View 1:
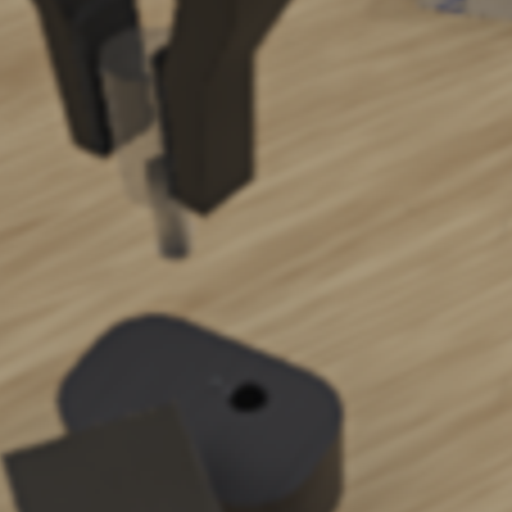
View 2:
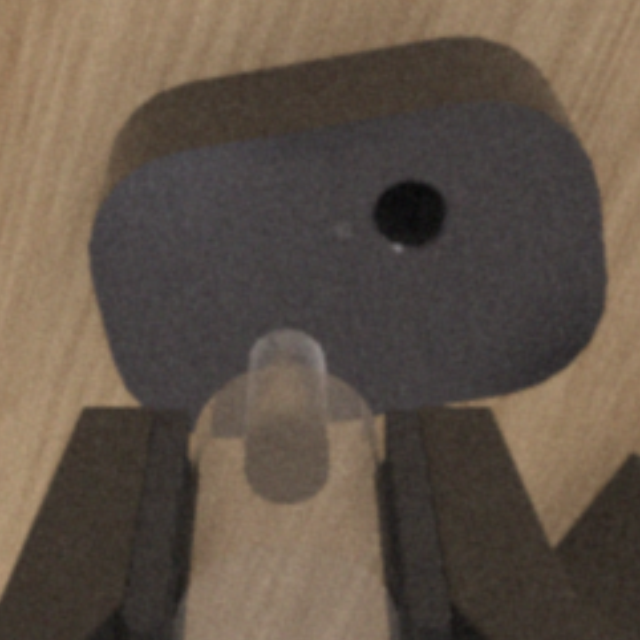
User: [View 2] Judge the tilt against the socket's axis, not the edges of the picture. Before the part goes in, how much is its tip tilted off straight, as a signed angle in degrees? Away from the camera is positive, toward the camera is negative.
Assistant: +2°
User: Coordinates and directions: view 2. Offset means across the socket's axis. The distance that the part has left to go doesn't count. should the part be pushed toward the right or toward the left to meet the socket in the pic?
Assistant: toward the right
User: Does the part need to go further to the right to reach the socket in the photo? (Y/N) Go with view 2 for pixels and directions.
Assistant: Y
